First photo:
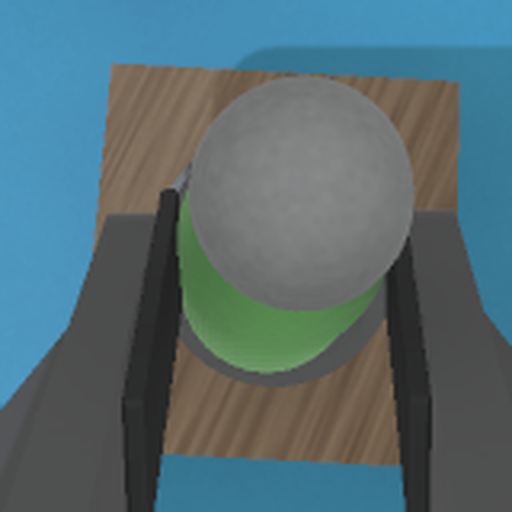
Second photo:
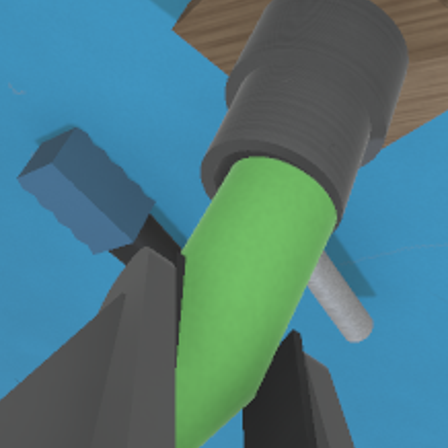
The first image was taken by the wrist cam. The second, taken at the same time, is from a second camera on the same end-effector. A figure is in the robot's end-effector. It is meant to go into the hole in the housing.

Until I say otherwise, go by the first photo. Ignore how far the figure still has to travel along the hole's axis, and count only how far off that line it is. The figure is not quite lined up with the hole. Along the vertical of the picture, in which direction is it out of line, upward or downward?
Downward
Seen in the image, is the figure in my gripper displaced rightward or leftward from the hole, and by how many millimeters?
Leftward, 0.8 mm
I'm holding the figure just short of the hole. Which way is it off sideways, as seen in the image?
Left.
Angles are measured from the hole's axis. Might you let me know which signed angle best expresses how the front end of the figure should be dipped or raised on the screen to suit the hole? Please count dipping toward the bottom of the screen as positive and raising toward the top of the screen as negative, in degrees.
-6°
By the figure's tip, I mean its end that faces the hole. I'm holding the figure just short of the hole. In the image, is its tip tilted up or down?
Down
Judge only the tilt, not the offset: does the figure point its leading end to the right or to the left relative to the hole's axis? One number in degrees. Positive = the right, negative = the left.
-3
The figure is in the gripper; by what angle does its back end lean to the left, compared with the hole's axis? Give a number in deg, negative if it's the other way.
-3
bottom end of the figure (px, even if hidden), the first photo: (266, 277)
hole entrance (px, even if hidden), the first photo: (277, 246)
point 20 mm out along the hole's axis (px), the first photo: (278, 234)
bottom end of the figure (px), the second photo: (283, 195)
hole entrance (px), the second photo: (269, 193)
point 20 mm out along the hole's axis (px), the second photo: (209, 336)
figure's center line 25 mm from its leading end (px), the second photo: (183, 383)
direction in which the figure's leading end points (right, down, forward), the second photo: [0.44, -0.62, 0.65]
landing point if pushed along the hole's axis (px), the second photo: (285, 189)
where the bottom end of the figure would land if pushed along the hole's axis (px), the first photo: (266, 277)
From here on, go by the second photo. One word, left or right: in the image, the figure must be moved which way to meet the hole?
left
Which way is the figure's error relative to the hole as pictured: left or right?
Right
